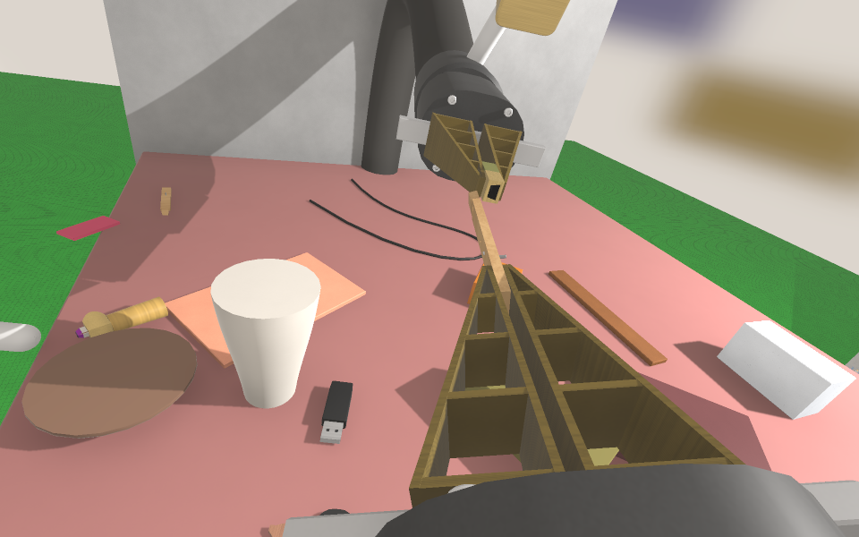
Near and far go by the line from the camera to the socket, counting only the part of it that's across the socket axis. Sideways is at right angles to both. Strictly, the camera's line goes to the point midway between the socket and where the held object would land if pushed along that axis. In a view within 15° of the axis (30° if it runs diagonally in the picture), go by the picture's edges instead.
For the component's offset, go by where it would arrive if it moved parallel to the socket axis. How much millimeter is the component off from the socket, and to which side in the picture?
9.1 mm to the left

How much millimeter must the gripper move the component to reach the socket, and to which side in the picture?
9.1 mm to the right

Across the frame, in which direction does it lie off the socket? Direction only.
left

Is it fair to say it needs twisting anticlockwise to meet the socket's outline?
No

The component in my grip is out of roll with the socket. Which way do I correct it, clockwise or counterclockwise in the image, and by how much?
Clockwise, by 15°.

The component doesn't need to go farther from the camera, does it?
Yes, it does.
